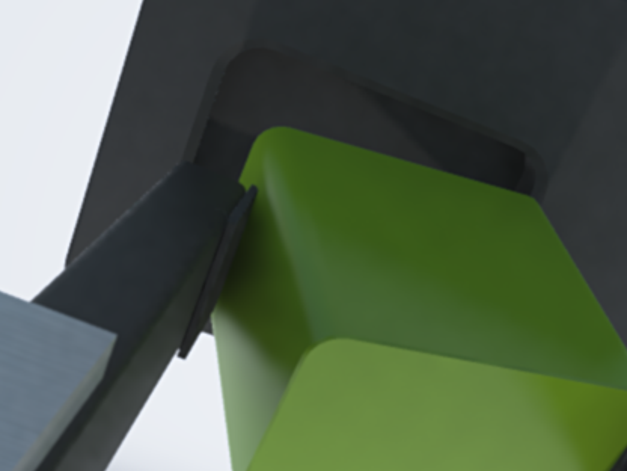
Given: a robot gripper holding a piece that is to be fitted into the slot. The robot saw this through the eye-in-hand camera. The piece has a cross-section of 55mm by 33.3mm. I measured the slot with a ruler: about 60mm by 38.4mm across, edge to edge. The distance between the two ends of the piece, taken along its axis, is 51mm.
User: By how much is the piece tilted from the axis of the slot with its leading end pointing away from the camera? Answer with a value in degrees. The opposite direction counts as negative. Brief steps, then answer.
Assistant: Leading end at (377, 240)
50 mm back along its center line: (452, 447)
If it were straight, that would be at (394, 395)
The difference has a component of 65.1 px farther from the camera
At about 6.04 px/mm, that's 65.1 / 6.04 = 10.8 mm
Its rear end leans asin(10.8 / 50) = 12° that way, so its leading end points closer to the camera
Answer: -12
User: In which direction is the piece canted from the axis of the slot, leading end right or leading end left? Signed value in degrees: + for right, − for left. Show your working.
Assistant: Leading end at (377, 240)
50 mm back along its center line: (452, 447)
If it were straight, that would be at (394, 395)
The difference has a component of 54.4 px right
At about 7.33 px/mm, that's 54.4 / 7.33 = 7.4 mm
Its rear end leans asin(7.4 / 50) = 9° that way, so its leading end points left
Answer: -9
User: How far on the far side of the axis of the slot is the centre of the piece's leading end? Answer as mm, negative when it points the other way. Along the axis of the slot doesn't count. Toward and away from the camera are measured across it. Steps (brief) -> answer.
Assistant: Leading end at (377, 240), slot at (359, 198)
Gap along the axis ≈ 8.0 mm
Pushed straight in, it lands at (375, 222)
Its miss has a component of 25.0 px farther from the camera
Scale that way ≈ 5.02 px/mm
Offset = 25.0 / 5.02 = 5.0 mm
Answer: 5.0
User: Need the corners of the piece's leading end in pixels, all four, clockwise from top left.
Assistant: (262, 118), (547, 200), (467, 335), (198, 281)
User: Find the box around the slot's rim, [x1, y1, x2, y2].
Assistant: [168, 37, 550, 334]
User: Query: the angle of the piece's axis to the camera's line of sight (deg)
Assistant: 38
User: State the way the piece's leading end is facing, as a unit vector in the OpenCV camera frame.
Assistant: [-0.25, -0.62, 0.74]
